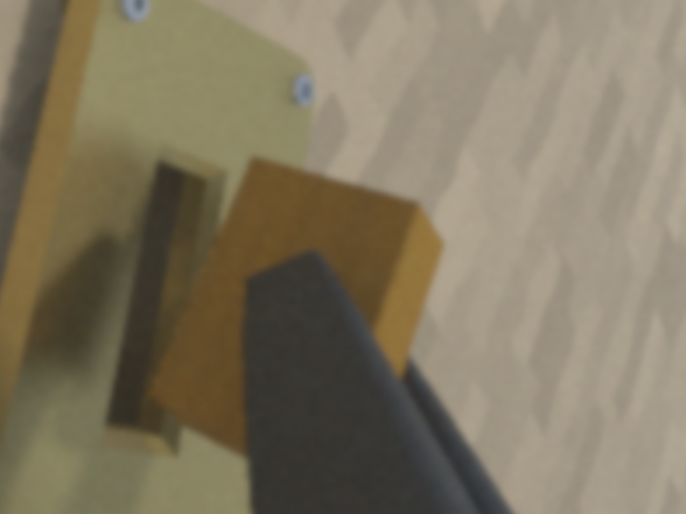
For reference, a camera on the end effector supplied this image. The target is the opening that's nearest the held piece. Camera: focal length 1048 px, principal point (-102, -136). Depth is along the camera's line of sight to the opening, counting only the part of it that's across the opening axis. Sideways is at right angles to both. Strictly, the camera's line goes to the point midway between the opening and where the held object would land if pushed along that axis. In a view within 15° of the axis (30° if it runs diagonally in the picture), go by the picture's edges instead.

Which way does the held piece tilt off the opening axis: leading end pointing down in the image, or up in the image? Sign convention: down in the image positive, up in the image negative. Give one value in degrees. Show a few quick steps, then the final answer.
Leading end at (217, 286)
20 mm back along its center line: (365, 344)
If it were straight, that would be at (359, 327)
The difference has a component of 15.5 px down in the image
At about 8.9 px/mm, that's 15.5 / 8.9 = 1.7 mm
Its back end leans asin(1.7 / 20) = 5° that way, so its leading end points up in the image
Final answer: -5
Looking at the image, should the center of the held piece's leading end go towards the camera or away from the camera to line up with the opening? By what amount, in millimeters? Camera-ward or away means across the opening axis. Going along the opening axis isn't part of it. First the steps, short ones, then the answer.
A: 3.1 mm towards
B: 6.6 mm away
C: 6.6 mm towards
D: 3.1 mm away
Leading end at (217, 286), opening at (168, 298)
Gap along the axis ≈ 9.5 mm
Pushed straight in, it lands at (159, 270)
Its miss has a component of 14.2 px towards the camera
Scale that way ≈ 4.55 px/mm
Offset = 14.2 / 4.55 = 3.1 mm
Final answer: D
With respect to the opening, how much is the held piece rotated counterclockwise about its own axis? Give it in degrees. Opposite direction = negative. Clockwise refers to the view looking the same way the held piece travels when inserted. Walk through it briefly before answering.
Across its leading end, its midline runs from (165, 407) to (263, 176)
Matched to the opening, that would run from (183, 416) to (248, 163)
So it's rolled about 17° clockwise
Final answer: -17
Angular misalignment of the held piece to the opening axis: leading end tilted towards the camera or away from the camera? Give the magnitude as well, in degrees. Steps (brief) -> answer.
If it were straight, the held piece would be seen about 55° from end-on
It's seen about 61° from end-on
Its back end leans 61 - 55 = 6° away from the camera, so its leading end points towards the camera
Final answer: towards, 6°
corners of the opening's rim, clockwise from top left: (166, 159), (218, 180), (171, 441), (112, 431)
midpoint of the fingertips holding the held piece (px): (316, 297)
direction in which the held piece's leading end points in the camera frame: [-0.66, -0.05, 0.75]
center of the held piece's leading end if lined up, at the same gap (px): (226, 316)
